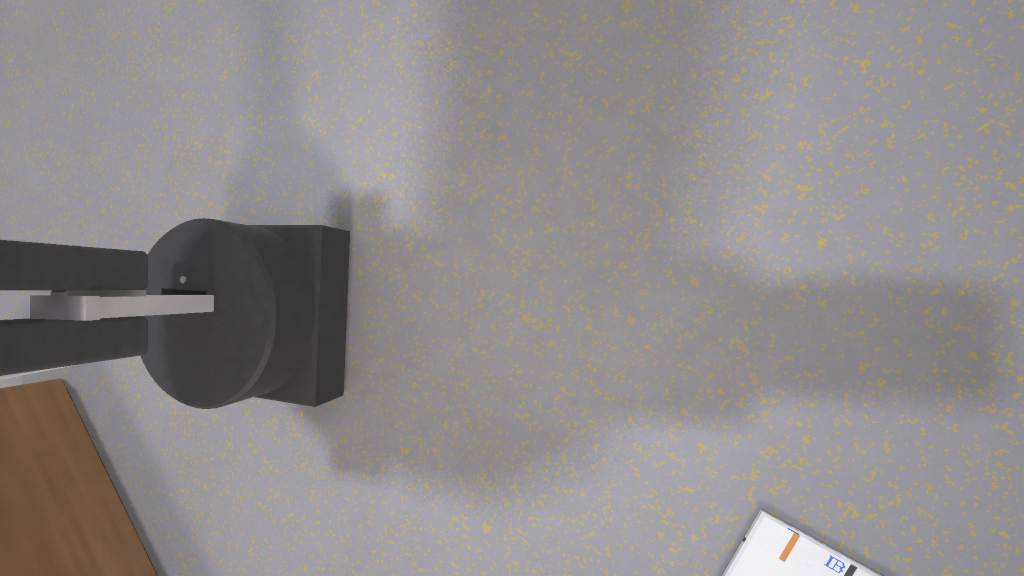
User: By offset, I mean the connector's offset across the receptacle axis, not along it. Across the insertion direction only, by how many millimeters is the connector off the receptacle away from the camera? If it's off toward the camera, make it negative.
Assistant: -3 mm
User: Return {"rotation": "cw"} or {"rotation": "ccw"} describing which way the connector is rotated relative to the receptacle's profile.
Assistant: {"rotation": "ccw"}
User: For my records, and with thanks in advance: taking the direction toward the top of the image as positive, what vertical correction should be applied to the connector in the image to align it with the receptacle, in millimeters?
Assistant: +1 mm
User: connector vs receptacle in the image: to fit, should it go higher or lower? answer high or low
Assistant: high
